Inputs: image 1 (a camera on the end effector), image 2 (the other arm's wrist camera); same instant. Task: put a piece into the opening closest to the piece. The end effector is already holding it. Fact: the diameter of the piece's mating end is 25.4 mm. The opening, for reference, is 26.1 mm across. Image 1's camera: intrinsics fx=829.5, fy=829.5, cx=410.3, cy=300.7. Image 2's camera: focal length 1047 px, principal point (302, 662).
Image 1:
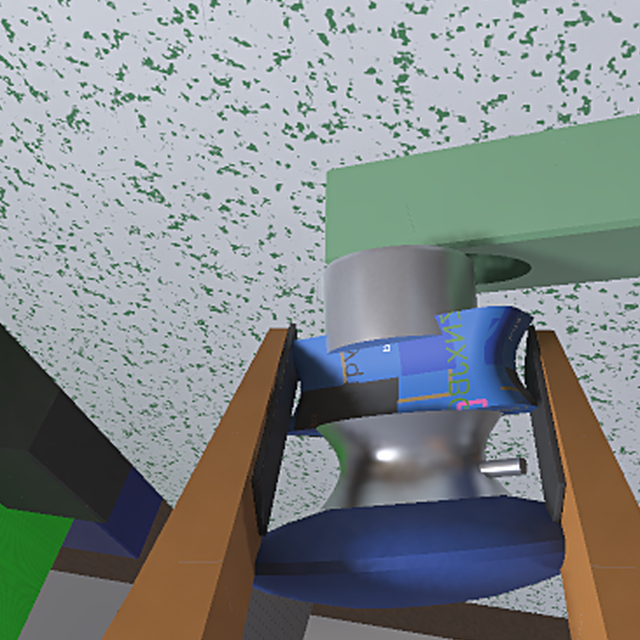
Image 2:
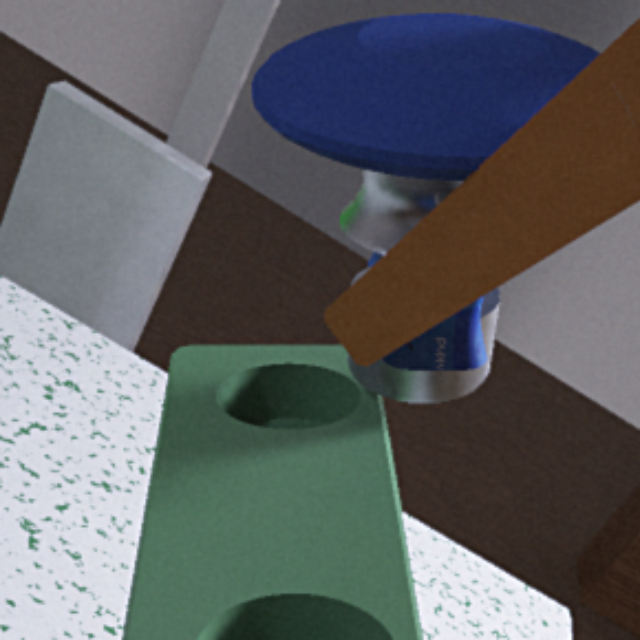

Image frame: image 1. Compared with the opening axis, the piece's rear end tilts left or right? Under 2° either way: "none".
Right
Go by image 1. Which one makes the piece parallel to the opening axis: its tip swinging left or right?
Right
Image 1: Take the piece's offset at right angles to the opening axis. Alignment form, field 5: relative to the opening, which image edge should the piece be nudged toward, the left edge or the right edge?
Right edge
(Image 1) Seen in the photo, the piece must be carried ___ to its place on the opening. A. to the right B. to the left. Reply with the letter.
A
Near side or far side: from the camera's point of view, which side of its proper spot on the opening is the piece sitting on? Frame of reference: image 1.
Near side
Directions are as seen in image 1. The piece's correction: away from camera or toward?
Away from the camera.
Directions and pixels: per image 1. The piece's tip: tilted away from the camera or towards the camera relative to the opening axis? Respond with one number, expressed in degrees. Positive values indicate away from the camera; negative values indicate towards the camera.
+2
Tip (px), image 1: (397, 267)
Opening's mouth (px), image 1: (462, 270)
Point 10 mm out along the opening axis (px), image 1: (463, 322)
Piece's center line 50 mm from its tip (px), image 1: (422, 579)
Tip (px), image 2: (417, 367)
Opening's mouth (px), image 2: (289, 394)
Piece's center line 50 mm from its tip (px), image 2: (448, 56)
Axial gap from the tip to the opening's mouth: 3.9 mm
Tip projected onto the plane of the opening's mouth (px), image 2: (415, 387)
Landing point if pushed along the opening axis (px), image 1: (397, 244)
